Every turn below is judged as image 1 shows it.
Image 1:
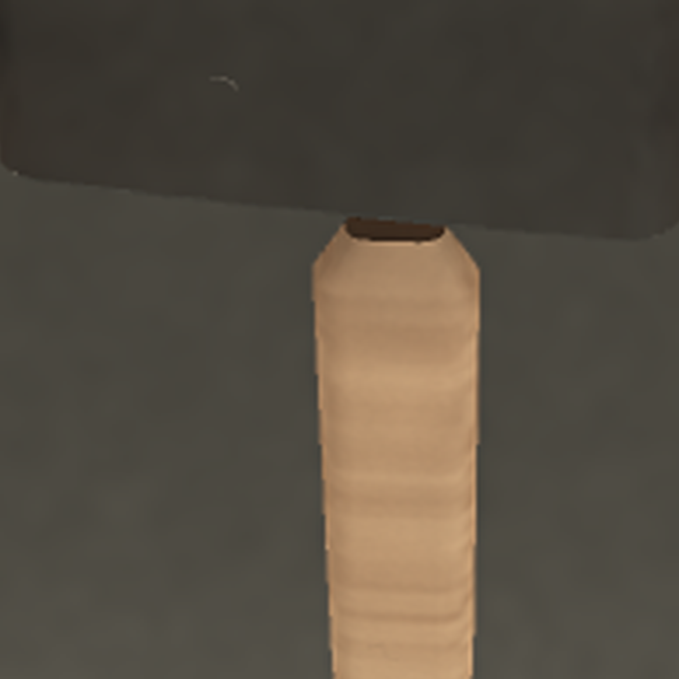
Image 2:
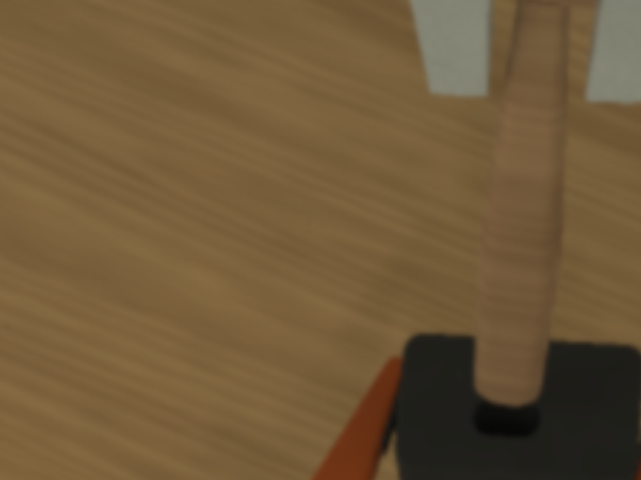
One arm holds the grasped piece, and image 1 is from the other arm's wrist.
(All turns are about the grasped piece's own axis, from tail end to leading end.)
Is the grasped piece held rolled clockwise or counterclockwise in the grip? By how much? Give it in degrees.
Counterclockwise, 6°
